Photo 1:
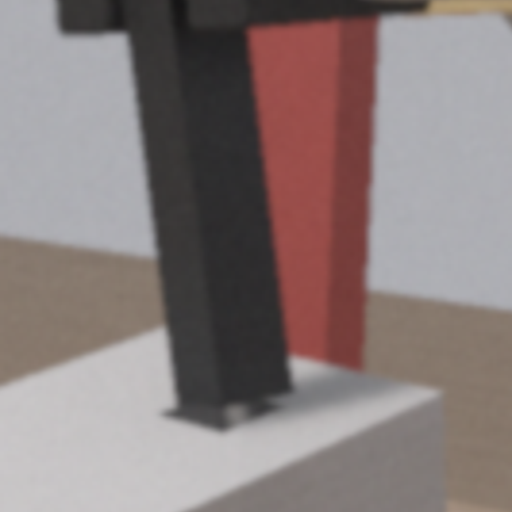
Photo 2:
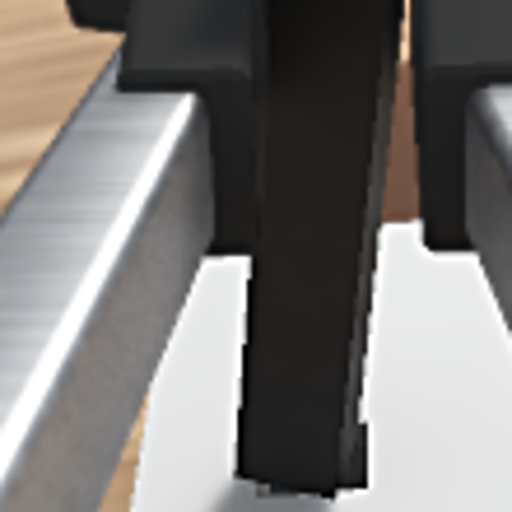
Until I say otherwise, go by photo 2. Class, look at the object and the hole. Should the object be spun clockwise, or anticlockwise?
anticlockwise

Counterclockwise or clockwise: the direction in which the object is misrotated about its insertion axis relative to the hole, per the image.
clockwise

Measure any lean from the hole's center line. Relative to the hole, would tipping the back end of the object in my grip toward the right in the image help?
No

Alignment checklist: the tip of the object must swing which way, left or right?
right

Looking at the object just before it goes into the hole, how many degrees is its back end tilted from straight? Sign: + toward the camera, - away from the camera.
+7°

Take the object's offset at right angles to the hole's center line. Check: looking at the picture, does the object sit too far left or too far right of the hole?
Too far left

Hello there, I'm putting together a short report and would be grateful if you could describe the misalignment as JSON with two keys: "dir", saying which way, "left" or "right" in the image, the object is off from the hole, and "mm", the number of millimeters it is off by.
{"dir": "left", "mm": 1}

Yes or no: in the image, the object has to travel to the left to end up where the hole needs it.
No
